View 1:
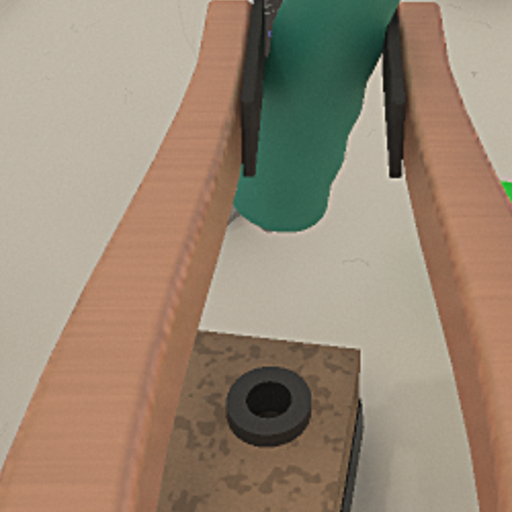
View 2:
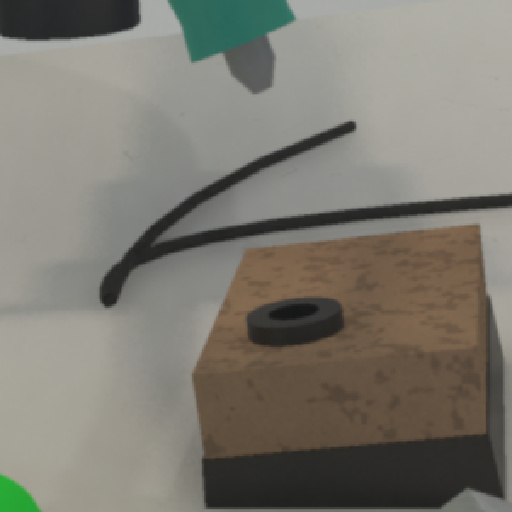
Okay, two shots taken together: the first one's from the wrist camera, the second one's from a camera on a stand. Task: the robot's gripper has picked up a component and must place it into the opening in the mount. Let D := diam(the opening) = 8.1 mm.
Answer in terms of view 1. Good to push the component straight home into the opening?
Not yet. Swing the component's back end 13° left and 7° away from the camera, pivoting on its tip. Move the component 4.6 mm towards the camera. Then guide it straight in.
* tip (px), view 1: (268, 225)
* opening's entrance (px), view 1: (269, 399)
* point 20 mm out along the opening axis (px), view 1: (267, 315)
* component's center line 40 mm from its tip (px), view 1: (326, 41)
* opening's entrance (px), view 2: (293, 312)
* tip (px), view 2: (263, 90)
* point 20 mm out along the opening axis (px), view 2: (276, 186)
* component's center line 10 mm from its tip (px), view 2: (237, 26)
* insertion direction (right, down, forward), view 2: [0.15, 0.93, 0.33]
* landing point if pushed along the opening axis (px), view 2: (295, 320)
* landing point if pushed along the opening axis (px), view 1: (270, 378)
